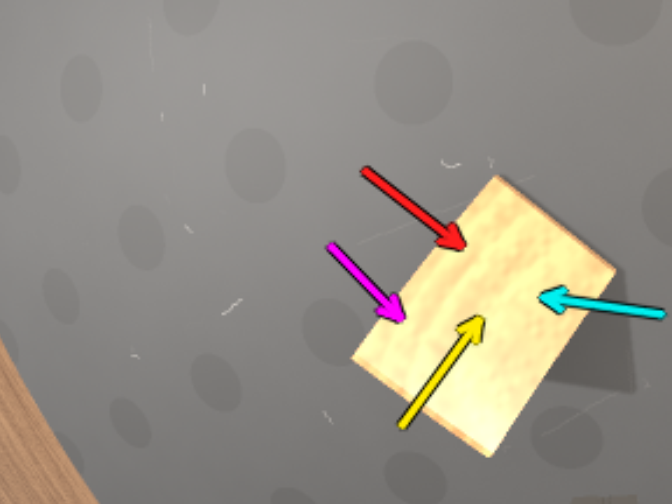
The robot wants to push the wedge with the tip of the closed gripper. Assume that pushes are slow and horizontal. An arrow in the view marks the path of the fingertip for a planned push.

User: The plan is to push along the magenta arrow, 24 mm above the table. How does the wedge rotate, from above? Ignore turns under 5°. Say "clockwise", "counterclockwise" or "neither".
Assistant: counterclockwise
